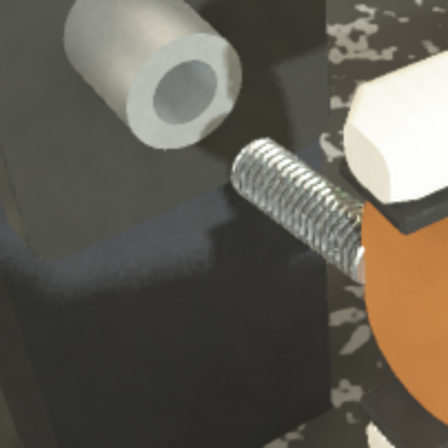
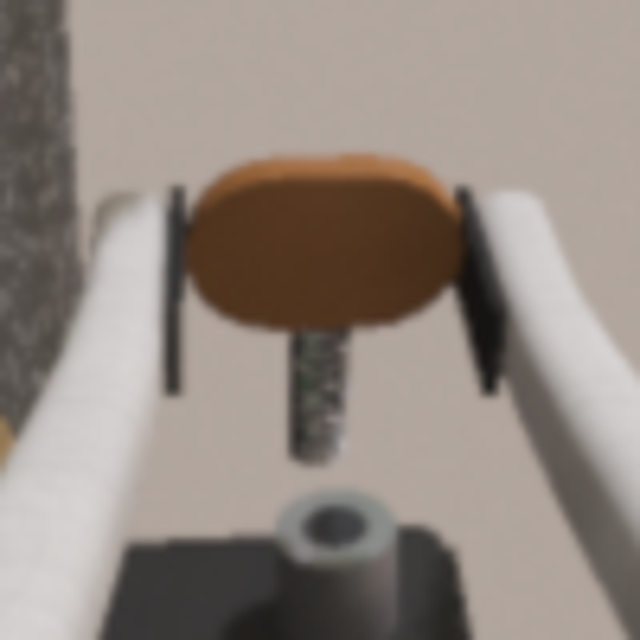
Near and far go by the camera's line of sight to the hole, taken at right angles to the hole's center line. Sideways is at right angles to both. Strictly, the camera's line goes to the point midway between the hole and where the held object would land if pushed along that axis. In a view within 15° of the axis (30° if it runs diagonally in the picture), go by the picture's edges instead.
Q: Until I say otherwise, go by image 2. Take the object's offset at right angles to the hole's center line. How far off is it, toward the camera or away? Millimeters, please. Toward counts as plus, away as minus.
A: +0.8 mm

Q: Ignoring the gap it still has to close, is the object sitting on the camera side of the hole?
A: Yes

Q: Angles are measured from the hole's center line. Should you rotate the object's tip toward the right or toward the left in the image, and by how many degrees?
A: Toward the right, 4°

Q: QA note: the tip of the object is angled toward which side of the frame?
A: Left

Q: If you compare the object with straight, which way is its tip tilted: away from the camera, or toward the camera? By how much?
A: Away from the camera, 6 degrees

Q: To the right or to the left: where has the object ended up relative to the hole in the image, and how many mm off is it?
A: To the left, 1.7 mm

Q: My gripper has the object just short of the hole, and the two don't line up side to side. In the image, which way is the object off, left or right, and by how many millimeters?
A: Left, 1.7 mm
